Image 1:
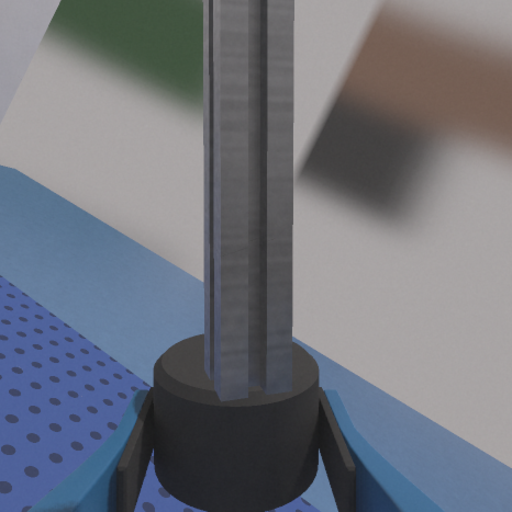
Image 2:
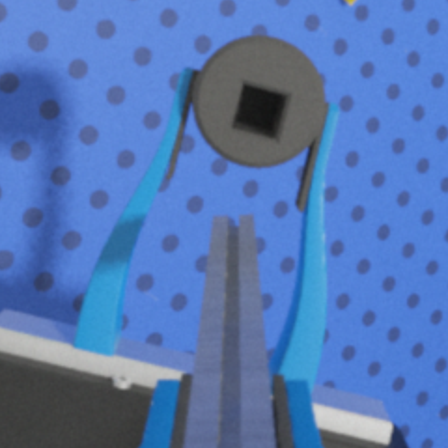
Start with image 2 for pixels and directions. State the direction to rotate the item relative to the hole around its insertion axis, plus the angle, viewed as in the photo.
clockwise, 17°
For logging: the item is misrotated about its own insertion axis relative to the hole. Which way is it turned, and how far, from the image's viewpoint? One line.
counterclockwise 17 degrees
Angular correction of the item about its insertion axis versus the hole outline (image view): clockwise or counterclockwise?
clockwise
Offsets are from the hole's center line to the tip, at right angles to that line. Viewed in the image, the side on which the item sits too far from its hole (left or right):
Left
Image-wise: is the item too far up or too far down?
Too far down
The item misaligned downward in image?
Yes
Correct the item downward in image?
No
